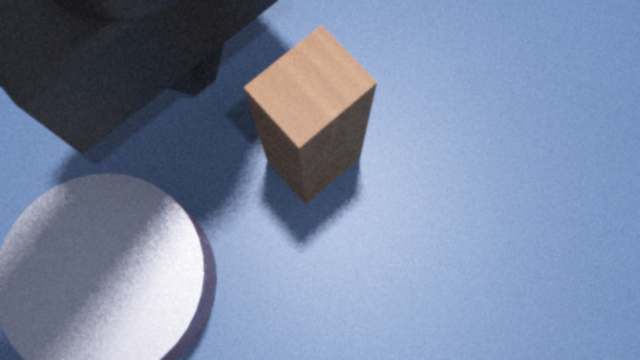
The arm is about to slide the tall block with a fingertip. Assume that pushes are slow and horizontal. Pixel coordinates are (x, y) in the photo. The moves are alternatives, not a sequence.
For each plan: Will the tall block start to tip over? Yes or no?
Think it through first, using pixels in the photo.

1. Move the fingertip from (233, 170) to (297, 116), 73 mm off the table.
Center of mass: (312, 128)
The push is 73 mm up, and the edge of the base is 17 mm past the center of mass.
Tipping takes table friction over about 0.2, and most tables have more.
Answer: Yes

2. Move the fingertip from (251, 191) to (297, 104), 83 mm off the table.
Center of mass: (312, 128)
The push is 83 mm up, and the edge of the base is 19 mm past the center of mass.
Tipping takes table friction over about 0.2, and most tables have more.
Answer: Yes
